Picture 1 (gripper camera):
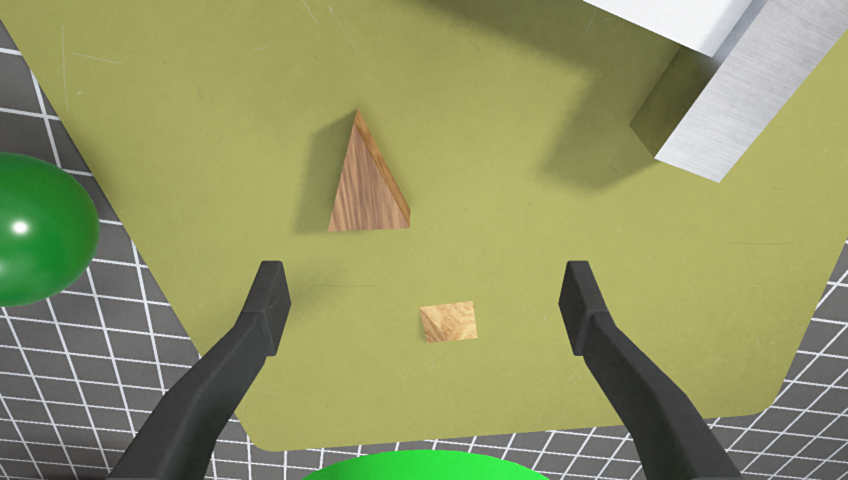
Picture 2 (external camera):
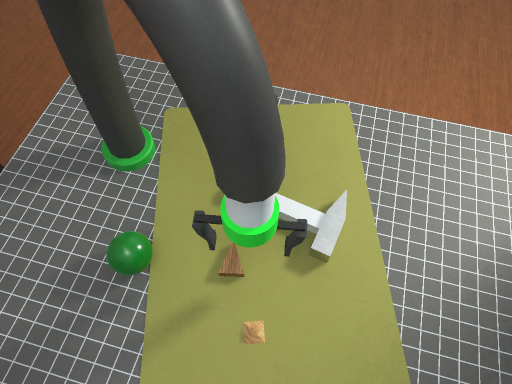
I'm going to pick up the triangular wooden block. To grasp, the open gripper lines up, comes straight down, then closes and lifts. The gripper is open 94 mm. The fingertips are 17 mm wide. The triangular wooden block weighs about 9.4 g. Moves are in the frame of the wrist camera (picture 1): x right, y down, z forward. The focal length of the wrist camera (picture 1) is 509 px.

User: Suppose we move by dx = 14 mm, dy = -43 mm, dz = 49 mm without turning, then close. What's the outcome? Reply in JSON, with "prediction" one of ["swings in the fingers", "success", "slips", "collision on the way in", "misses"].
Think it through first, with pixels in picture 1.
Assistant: Open fingertips: (350, 176) and (564, 176)
Their height above the table: 12 mm
Way in: a finger hits the triangular wooden block at (344, 160).
Answer: {"prediction": "collision on the way in"}

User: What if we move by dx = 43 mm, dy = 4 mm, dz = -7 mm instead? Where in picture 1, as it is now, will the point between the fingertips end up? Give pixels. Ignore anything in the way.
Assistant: (556, 298)

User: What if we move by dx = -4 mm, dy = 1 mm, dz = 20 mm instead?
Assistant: (415, 280)

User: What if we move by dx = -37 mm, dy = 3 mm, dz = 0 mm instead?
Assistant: (316, 292)

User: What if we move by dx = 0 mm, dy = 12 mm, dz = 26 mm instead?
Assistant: (424, 308)

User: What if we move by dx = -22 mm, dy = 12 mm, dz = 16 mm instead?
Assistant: (365, 312)

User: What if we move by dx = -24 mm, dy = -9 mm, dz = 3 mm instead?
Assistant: (354, 256)
